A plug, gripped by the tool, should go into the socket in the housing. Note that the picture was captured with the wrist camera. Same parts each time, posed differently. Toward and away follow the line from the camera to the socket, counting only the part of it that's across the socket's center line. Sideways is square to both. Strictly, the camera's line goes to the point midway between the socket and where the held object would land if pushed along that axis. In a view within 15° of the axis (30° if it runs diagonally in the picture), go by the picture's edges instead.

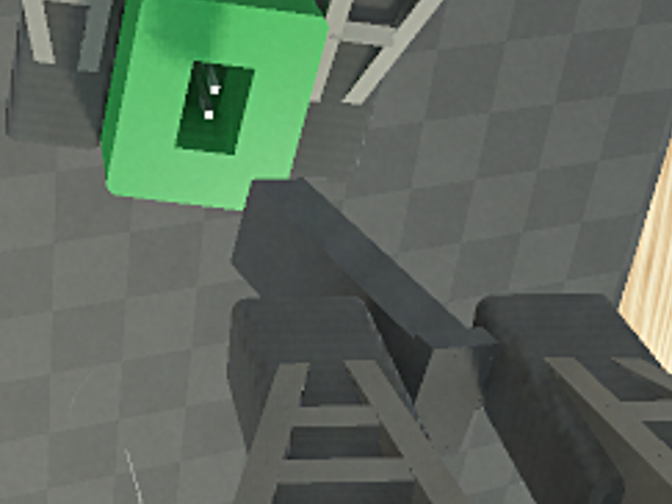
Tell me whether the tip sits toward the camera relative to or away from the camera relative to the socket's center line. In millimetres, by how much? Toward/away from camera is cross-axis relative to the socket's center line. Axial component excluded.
Away, 5 mm
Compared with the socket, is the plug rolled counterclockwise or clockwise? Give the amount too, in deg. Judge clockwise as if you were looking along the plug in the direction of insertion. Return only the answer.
0°
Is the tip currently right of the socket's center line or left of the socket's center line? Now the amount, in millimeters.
Right, 1 mm
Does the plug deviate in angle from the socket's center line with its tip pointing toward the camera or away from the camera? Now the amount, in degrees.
Toward, 9°
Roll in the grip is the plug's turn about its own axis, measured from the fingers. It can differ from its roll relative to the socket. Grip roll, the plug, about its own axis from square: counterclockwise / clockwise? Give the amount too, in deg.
Clockwise, 9°
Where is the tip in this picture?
(264, 219)

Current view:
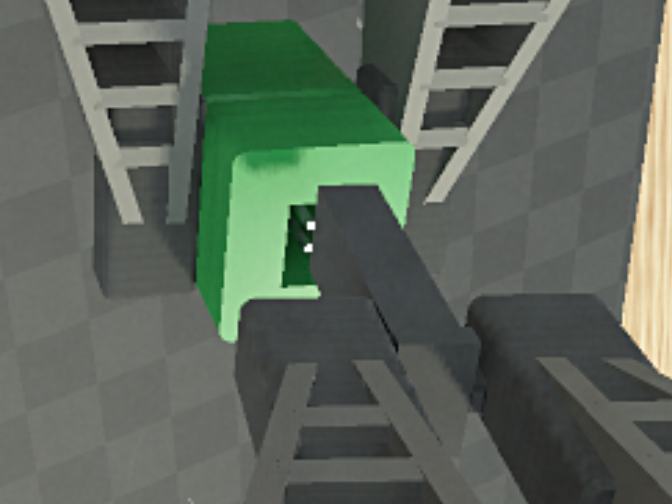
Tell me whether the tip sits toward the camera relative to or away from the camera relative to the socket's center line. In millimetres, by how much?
Toward, 5 mm
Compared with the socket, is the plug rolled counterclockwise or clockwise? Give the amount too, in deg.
0°
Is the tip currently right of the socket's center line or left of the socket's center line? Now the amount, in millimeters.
Right, 3 mm
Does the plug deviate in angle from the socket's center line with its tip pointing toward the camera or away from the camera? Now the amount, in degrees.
Away, 5°
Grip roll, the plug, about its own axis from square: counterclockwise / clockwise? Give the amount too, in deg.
0°
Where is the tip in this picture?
(341, 225)

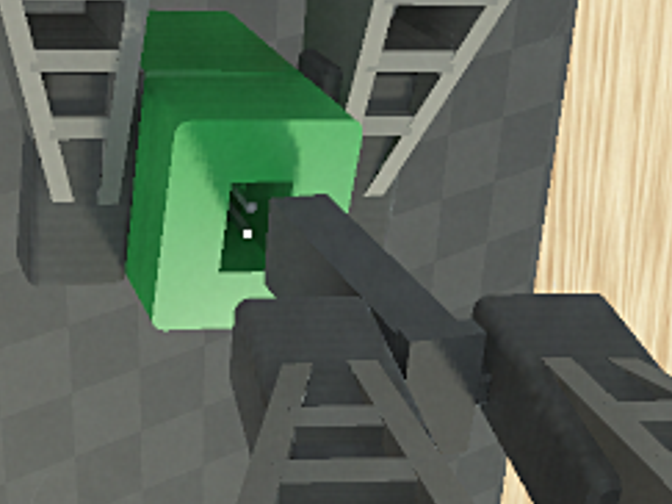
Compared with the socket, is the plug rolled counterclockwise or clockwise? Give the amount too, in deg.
Counterclockwise, 4°
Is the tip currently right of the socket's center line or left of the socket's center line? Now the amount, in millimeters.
Right, 2 mm
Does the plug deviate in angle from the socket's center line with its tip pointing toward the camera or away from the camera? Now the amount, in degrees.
0°
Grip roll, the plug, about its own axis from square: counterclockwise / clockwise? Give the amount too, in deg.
0°
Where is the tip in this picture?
(293, 237)
